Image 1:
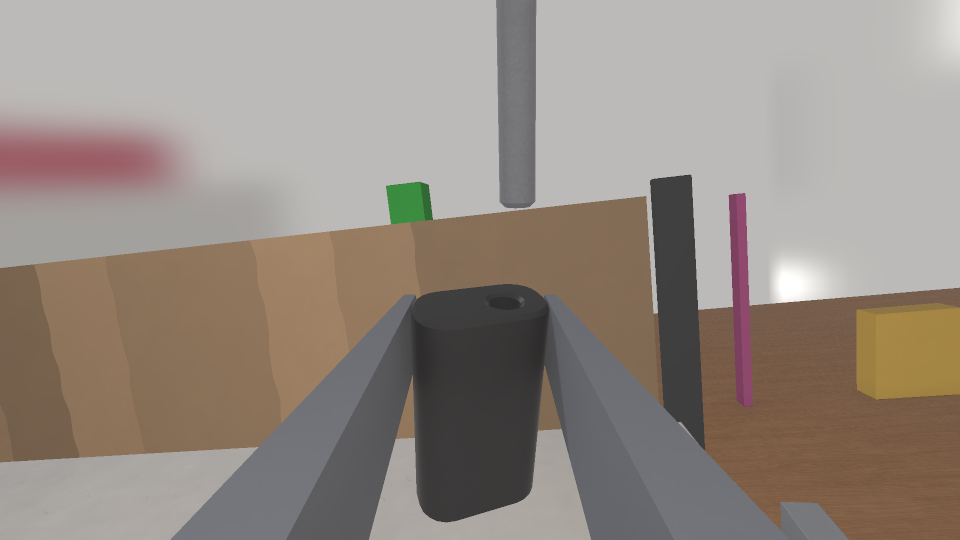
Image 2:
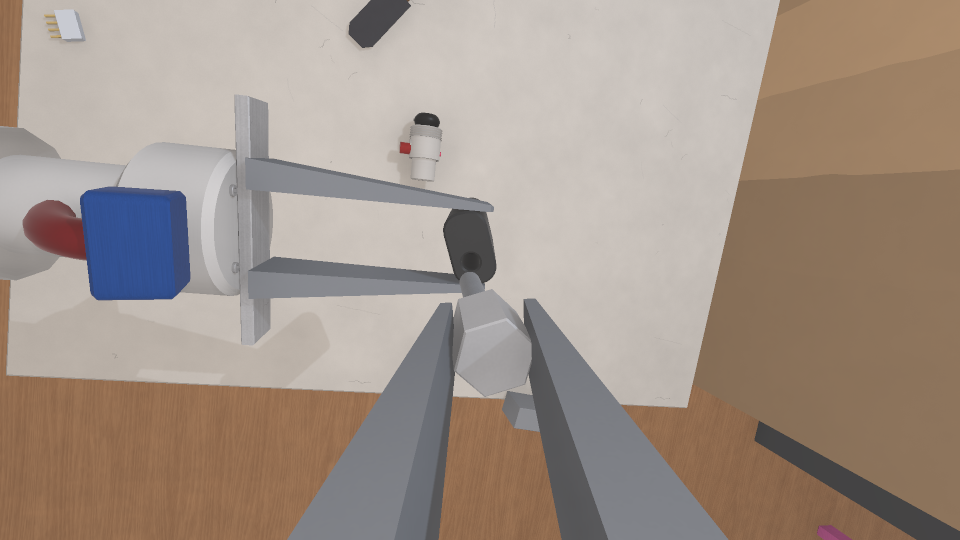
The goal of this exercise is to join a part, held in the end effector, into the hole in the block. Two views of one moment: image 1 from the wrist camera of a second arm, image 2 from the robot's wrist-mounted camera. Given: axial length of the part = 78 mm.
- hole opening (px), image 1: (504, 300)
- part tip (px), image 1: (517, 206)
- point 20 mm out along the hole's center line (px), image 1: (509, 227)
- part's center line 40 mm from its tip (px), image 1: (516, 22)
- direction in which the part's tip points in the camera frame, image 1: [0.03, 0.96, 0.26]
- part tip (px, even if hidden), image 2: (469, 281)
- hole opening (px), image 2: (470, 262)
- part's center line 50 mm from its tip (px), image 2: (482, 320)
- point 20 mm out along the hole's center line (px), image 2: (469, 273)
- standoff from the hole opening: 25 mm
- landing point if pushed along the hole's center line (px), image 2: (470, 265)
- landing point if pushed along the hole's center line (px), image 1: (511, 300)
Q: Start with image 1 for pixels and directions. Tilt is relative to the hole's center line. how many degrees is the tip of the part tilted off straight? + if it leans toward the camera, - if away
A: +5.5°
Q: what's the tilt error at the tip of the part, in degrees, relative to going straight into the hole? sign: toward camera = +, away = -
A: +5.5°
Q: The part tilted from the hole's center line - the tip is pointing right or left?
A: right
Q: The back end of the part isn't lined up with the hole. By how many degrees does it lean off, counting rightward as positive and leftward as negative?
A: -3.9°
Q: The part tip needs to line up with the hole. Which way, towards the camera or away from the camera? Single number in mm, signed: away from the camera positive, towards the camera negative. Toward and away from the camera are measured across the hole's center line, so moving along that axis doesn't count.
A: 0
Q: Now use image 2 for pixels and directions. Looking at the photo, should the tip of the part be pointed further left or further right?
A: It should be pointed further right.
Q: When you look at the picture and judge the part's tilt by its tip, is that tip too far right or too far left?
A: The tip is too far left.
